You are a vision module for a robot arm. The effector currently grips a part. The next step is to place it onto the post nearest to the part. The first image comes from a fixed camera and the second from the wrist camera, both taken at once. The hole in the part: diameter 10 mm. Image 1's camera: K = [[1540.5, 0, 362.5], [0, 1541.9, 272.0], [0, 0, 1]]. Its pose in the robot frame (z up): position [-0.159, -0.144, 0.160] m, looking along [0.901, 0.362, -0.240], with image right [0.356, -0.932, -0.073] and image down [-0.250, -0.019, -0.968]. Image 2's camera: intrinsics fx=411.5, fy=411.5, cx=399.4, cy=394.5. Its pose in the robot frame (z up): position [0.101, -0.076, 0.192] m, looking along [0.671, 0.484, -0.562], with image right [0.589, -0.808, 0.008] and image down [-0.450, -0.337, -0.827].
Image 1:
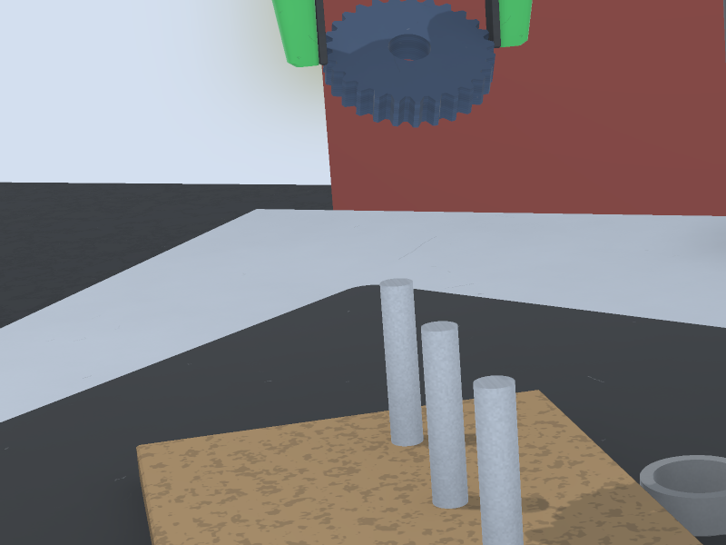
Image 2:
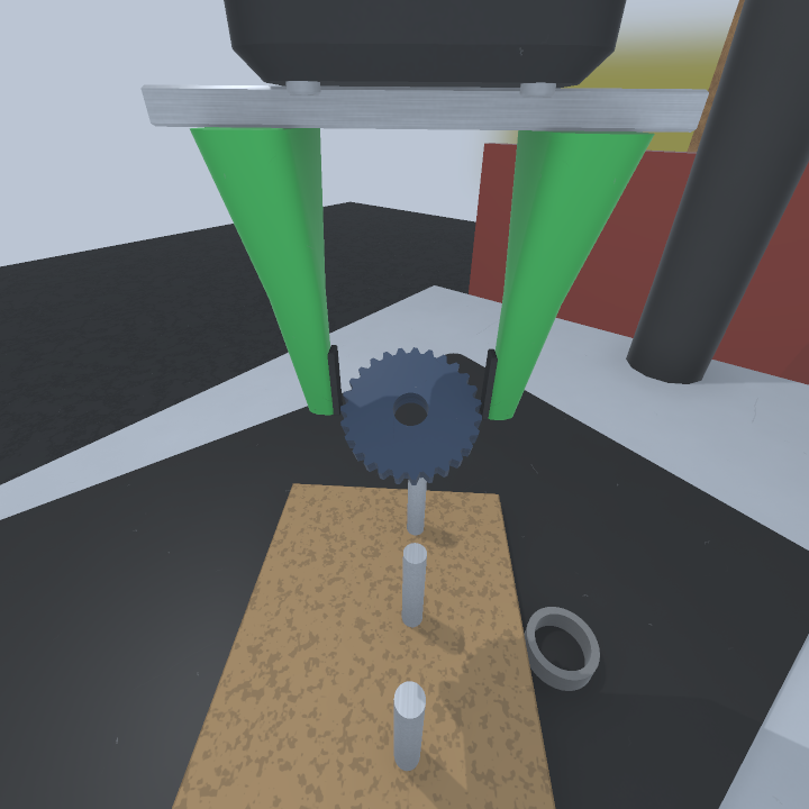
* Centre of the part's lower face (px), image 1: (407, 72)
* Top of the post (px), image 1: (439, 326)
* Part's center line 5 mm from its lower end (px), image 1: (409, 55)
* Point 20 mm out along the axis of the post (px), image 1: (434, 246)
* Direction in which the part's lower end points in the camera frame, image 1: [-0.04, 0.70, 0.71]
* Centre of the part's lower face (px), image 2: (410, 418)
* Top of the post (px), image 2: (415, 553)
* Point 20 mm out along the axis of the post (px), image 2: (416, 518)
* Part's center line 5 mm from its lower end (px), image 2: (410, 412)
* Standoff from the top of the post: 61.6 mm
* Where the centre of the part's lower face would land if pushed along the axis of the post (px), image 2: (407, 547)
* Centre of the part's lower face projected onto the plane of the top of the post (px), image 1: (424, 325)

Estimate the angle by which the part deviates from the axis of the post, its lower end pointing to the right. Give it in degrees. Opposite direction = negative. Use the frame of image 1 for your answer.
-6

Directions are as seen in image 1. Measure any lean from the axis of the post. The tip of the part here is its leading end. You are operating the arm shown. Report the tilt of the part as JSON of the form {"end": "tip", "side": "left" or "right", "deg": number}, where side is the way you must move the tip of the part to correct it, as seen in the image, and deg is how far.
{"end": "tip", "side": "right", "deg": 6}

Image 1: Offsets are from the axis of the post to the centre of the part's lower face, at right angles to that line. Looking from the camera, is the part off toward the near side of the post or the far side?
Far side

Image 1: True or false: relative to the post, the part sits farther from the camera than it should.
True

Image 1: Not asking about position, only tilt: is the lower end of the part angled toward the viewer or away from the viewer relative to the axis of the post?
Away

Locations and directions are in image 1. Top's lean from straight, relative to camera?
32° toward the camera.

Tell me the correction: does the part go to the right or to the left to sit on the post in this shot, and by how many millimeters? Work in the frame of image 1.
To the right, 3.5 millimeters

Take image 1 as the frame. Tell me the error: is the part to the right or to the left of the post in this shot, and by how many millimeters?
To the left, 3.5 millimeters

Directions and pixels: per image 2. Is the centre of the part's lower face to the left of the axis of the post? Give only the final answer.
Yes

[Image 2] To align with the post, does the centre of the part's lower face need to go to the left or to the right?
Right

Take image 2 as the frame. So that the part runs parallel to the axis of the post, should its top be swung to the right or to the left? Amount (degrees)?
Right, 1 degree
